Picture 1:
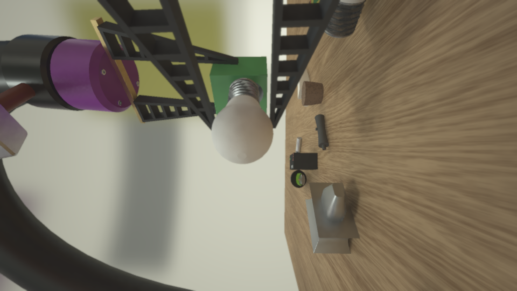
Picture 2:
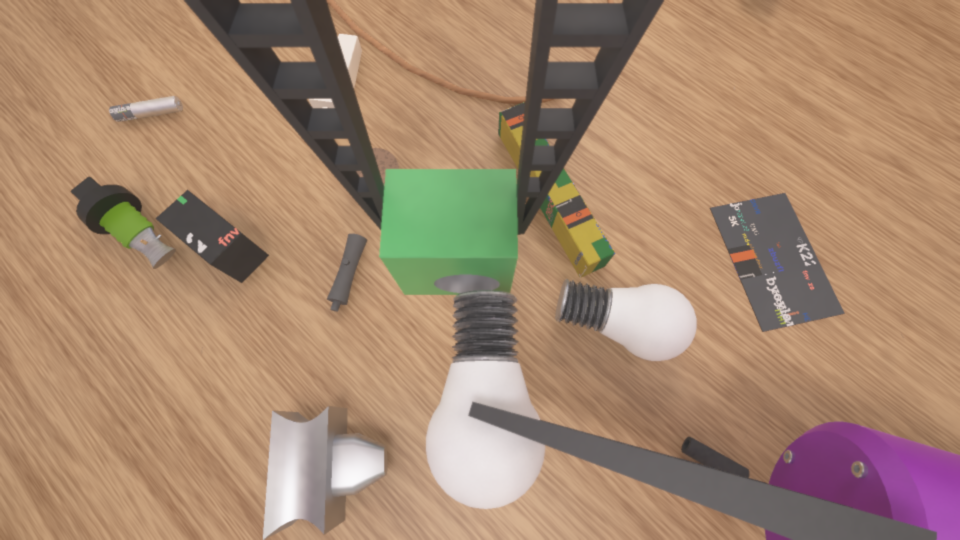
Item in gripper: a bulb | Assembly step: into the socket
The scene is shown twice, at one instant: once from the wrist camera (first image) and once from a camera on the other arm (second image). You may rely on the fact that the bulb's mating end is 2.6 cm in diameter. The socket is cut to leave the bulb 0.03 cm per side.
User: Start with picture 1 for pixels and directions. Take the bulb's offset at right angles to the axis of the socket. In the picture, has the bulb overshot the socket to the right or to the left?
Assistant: It has overshot to the left.
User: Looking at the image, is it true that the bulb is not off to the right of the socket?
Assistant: Yes
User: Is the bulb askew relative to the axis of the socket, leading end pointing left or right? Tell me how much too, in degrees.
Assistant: 1° left
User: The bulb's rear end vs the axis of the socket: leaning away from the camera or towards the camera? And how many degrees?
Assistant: 0°
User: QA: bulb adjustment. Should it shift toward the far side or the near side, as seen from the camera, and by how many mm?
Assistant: Far side, 7.1 mm
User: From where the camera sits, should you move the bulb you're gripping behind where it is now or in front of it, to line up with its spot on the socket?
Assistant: Behind
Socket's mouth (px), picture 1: (248, 93)
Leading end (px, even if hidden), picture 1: (244, 90)
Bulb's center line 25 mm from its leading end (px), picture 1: (243, 108)
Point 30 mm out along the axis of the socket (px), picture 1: (247, 115)
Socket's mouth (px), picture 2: (466, 284)
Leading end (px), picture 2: (485, 297)
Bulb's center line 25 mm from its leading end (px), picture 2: (485, 361)
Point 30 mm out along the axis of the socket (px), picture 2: (465, 359)
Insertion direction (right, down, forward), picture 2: [0.00, -0.95, 0.30]
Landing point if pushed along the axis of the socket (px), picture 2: (485, 282)
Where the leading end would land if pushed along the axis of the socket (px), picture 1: (244, 86)
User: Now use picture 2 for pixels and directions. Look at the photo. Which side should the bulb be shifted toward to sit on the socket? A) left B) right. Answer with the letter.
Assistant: A
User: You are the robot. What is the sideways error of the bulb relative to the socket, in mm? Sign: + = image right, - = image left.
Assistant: +7.4 mm
